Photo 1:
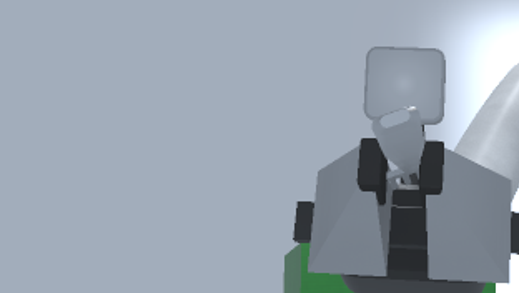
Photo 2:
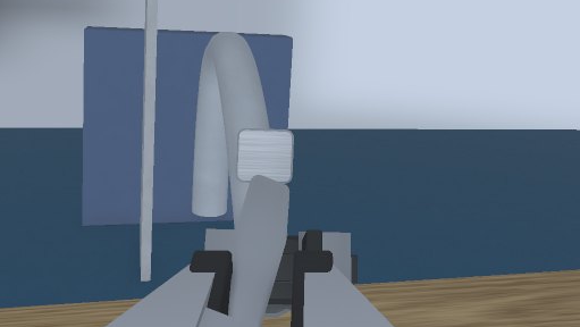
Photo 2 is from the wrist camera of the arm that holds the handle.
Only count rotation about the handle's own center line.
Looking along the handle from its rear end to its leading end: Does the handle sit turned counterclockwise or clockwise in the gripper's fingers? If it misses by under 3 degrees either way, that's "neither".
clockwise
